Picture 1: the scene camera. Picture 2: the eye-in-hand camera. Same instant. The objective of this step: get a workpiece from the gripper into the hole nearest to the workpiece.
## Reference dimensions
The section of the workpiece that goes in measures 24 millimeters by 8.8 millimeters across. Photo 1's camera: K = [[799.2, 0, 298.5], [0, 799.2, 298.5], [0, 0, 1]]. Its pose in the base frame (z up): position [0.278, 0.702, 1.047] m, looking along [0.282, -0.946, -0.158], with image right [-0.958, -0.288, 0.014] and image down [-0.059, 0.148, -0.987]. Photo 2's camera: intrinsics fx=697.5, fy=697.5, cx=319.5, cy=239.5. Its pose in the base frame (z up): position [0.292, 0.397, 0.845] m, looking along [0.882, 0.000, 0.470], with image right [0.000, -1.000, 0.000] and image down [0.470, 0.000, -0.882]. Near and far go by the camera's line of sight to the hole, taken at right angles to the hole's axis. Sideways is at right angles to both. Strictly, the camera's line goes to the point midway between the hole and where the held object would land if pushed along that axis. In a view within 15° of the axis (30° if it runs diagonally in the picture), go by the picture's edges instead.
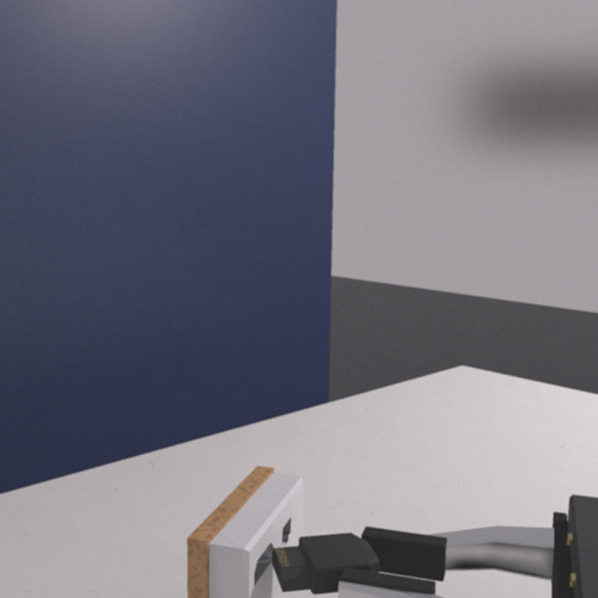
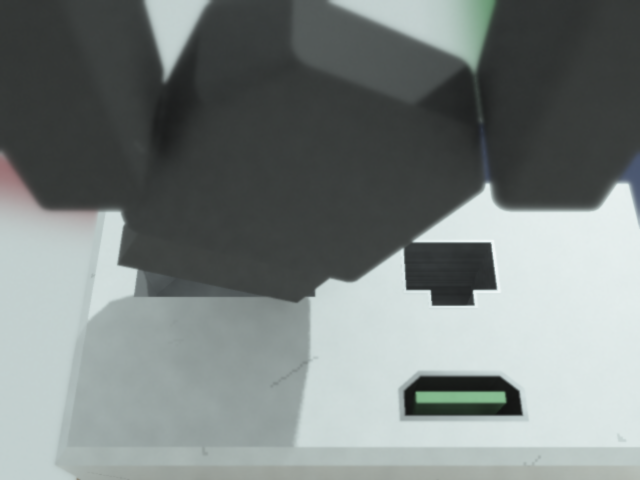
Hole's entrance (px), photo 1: (264, 561)
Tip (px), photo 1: (276, 567)
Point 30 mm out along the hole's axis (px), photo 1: (334, 572)
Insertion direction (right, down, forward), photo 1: [-0.96, -0.06, 0.28]
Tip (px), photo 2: (214, 254)
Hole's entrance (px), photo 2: (226, 266)
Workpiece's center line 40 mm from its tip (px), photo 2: (385, 67)
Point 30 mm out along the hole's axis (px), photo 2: (191, 134)
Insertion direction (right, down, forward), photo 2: [0.00, 0.47, 0.88]
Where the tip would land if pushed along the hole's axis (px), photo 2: (219, 274)
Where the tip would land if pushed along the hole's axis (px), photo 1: (263, 565)
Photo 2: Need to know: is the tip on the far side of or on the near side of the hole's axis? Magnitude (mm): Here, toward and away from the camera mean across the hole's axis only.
Near side, 1 mm
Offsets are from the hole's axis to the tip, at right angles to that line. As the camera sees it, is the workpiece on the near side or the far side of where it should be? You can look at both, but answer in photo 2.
the near side
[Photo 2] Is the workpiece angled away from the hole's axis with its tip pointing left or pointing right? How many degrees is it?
Left, 27.2 deg
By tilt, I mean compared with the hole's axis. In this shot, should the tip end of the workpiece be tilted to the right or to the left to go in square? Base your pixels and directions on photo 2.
It should be tilted to the right.
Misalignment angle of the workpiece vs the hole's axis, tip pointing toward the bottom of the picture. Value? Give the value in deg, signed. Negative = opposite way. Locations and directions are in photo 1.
13.4
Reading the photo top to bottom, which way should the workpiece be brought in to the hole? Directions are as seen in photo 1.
Toward the top
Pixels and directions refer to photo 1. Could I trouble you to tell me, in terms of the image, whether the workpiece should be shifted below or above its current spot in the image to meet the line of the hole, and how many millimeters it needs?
Above, 1 mm
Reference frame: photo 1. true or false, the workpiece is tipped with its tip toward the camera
true
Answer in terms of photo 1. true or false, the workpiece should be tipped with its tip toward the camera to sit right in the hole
false
